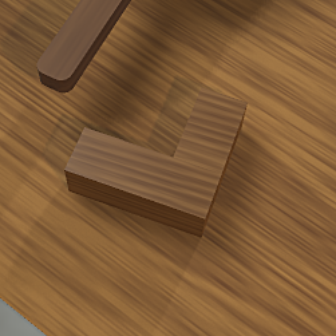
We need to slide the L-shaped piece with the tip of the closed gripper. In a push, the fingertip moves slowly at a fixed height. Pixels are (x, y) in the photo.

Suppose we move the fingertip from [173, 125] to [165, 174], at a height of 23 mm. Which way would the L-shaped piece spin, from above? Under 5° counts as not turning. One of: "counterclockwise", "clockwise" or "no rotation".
no rotation
